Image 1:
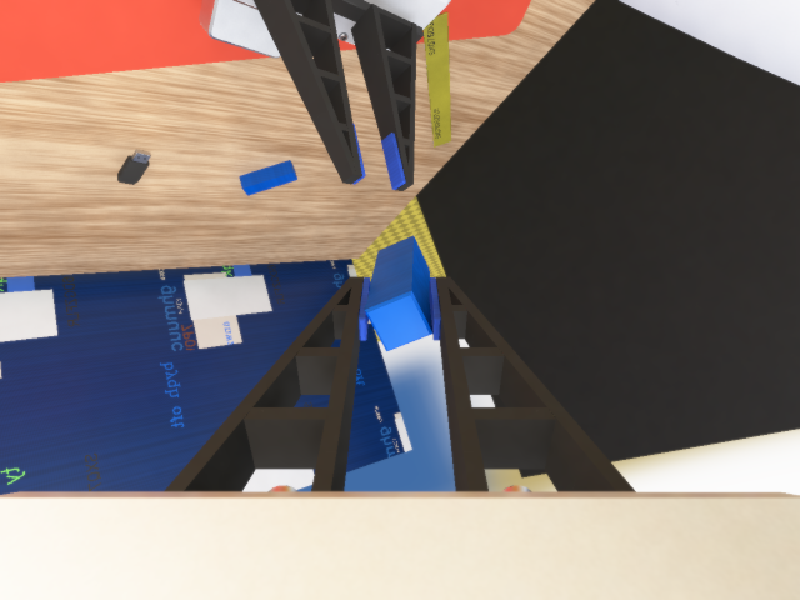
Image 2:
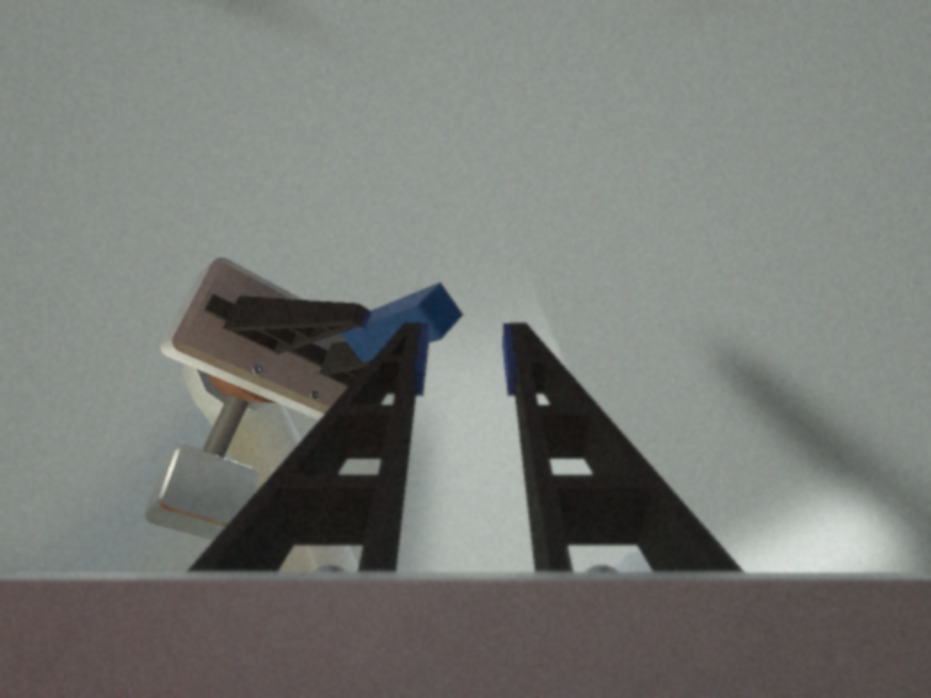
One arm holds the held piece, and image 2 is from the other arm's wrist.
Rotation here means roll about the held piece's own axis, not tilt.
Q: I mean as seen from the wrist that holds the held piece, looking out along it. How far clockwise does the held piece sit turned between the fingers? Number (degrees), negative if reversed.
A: -25.0
